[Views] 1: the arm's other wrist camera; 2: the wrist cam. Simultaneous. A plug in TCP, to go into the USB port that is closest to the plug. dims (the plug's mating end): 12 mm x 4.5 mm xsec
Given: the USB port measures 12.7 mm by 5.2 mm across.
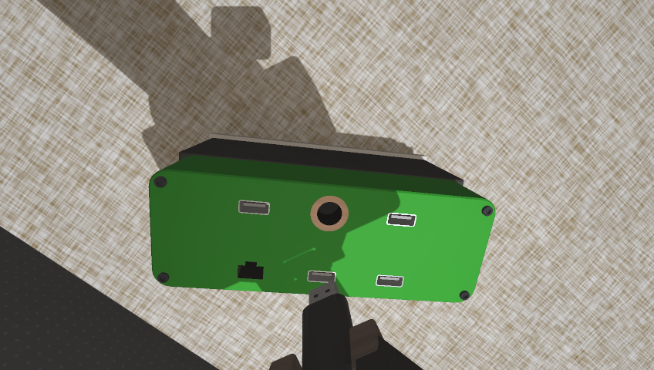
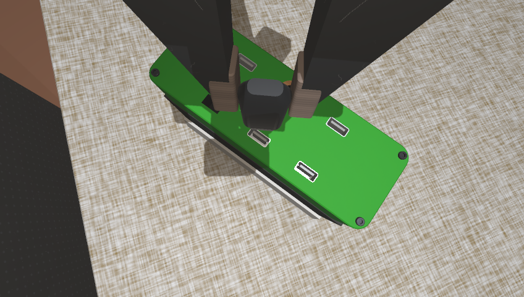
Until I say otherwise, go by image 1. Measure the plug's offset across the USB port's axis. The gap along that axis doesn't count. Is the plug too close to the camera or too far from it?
Too close
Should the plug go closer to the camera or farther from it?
Farther
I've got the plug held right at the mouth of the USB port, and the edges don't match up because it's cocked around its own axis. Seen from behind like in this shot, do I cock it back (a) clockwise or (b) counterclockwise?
a
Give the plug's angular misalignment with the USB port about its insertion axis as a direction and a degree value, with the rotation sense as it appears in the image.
anticlockwise 31.5 deg
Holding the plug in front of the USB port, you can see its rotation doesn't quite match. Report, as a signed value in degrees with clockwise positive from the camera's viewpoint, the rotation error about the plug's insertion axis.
-31.5 degrees
